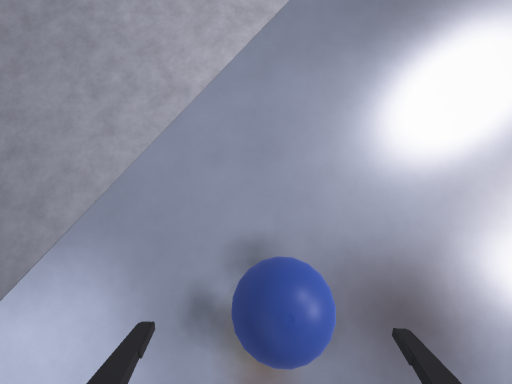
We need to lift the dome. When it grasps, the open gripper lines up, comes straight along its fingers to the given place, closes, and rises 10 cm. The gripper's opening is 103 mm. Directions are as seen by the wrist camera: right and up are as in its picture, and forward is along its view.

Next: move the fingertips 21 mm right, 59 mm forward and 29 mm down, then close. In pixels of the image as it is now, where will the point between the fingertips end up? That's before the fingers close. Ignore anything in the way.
[300, 328]

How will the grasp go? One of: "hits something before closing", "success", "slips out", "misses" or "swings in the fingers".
success

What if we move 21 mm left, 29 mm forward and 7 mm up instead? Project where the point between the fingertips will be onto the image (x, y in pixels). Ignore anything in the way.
[231, 288]

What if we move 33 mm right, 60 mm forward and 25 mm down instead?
[319, 321]

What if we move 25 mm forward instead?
[270, 304]

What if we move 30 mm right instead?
[341, 328]
